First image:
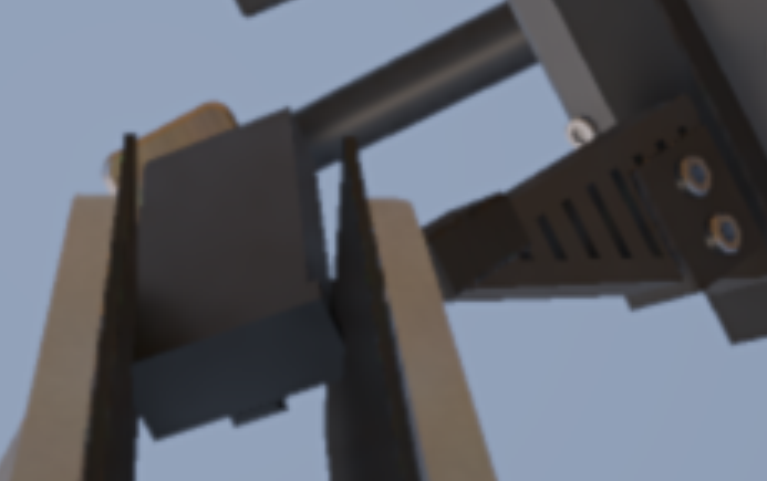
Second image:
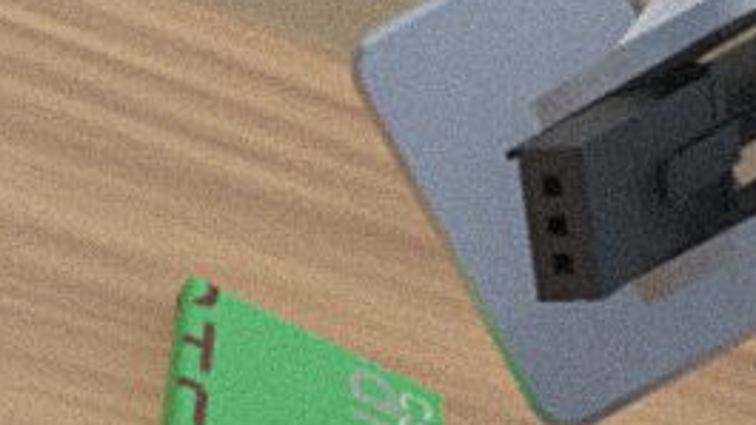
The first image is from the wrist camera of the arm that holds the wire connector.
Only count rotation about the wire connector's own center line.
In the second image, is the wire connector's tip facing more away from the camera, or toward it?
toward
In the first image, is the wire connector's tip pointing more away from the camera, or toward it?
away
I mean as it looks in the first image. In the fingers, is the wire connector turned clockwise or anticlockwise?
anticlockwise
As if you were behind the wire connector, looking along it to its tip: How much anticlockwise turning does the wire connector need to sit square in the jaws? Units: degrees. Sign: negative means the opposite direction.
-25
